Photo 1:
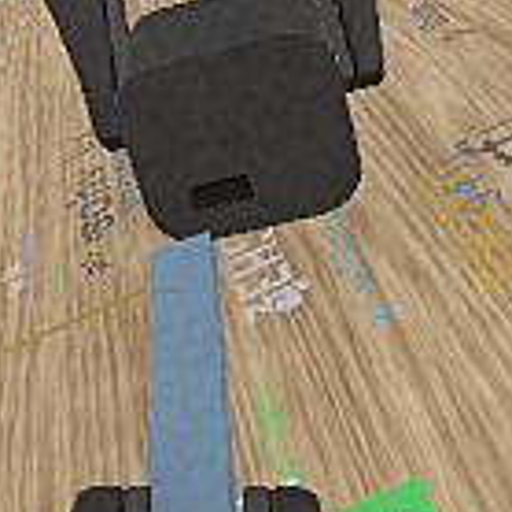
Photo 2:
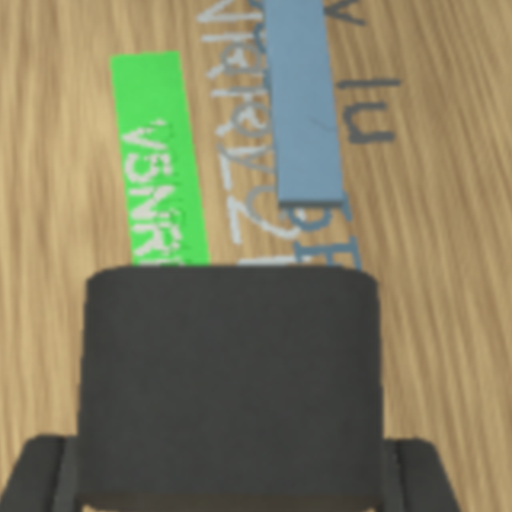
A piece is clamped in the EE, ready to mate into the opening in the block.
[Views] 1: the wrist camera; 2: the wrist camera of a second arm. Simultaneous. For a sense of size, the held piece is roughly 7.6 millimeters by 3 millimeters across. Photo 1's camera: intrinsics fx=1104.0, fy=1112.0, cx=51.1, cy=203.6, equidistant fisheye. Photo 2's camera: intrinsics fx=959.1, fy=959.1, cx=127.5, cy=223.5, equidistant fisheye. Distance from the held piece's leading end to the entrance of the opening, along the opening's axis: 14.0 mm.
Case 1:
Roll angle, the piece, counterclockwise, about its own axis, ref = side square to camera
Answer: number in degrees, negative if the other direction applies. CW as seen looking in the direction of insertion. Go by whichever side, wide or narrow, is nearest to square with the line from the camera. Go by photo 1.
17.0
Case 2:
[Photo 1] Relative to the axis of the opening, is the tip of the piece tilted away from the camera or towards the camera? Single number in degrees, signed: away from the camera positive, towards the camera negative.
0.4
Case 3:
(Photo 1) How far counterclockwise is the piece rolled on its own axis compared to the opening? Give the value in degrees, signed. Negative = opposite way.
3.7
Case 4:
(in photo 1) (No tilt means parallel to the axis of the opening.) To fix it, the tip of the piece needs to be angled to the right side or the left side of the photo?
It needs to be angled to the right side.
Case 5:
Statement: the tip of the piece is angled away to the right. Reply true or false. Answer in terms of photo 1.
false
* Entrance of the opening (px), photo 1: (219, 193)
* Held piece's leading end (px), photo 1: (182, 251)
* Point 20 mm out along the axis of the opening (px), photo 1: (222, 276)
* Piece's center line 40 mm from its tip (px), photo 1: (191, 478)
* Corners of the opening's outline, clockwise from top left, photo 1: (185, 188), (247, 173), (254, 198), (193, 212)
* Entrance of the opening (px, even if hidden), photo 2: (271, 323)
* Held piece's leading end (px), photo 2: (310, 204)
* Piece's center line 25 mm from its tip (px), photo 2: (294, 25)
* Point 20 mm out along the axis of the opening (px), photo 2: (269, 162)
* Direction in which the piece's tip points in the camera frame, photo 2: [0.00, 0.92, -0.38]
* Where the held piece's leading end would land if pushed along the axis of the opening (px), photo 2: (313, 321)
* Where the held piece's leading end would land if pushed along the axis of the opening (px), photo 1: (184, 195)
